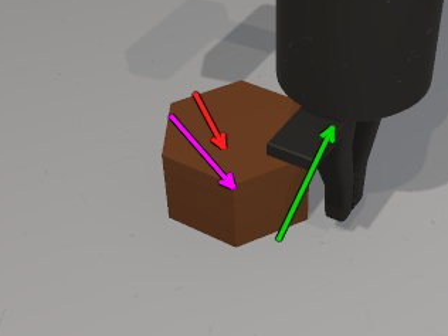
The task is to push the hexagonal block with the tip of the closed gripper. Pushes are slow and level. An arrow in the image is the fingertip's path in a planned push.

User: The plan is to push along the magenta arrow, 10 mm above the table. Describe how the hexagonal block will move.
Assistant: It slides, and turns counterclockwise by about 35° (seen from above).
